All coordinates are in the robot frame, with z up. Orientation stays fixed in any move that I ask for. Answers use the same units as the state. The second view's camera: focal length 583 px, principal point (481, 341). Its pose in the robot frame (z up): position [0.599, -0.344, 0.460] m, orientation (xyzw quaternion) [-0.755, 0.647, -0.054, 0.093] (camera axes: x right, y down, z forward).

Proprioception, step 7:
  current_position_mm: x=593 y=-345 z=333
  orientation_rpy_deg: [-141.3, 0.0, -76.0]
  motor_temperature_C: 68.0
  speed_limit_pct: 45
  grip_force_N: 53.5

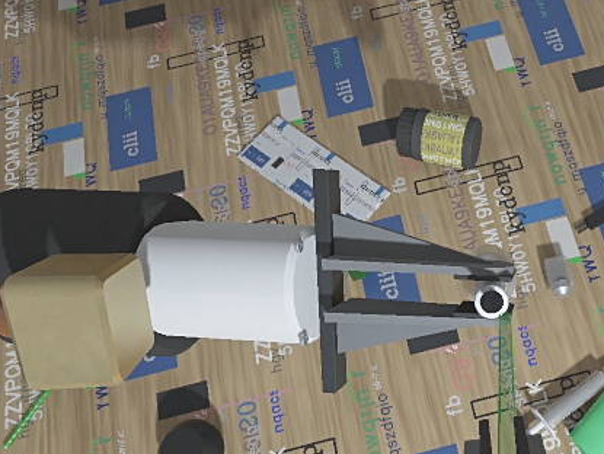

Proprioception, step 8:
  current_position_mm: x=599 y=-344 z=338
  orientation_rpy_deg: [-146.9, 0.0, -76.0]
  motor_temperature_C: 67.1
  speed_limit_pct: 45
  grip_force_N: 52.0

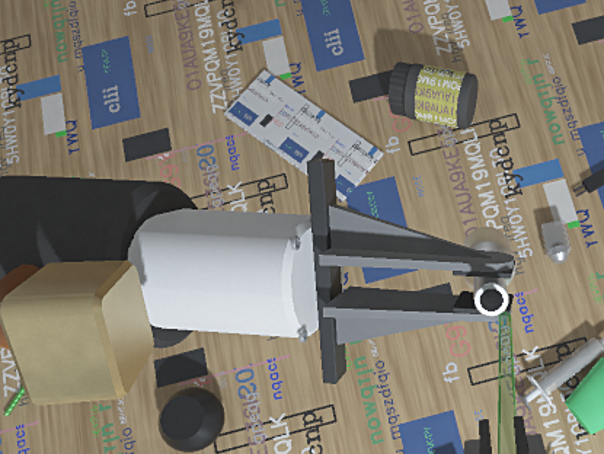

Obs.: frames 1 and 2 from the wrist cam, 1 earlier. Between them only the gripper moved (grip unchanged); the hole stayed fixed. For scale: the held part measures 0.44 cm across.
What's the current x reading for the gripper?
599

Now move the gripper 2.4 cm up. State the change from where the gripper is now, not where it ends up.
x=0 y=0 z=24

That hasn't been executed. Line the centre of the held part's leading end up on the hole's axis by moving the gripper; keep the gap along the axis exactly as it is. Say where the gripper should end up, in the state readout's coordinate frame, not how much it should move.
x=601 y=-339 z=340
